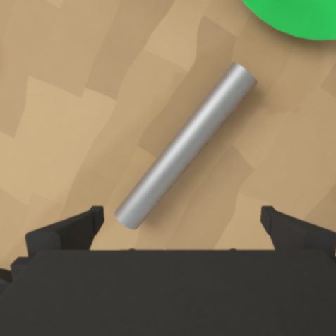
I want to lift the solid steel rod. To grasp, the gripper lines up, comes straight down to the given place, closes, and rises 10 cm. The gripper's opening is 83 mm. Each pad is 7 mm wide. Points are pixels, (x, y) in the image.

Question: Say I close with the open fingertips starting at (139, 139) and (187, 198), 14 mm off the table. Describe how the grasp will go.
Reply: It swings in the fingers, since they grip too far from its center of mass.
